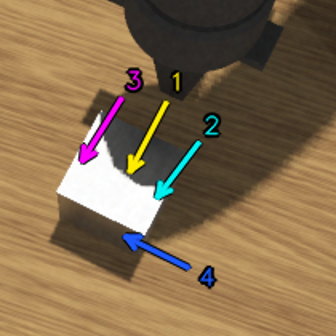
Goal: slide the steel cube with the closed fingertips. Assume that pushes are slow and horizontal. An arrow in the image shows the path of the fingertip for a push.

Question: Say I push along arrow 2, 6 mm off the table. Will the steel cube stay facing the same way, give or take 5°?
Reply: No
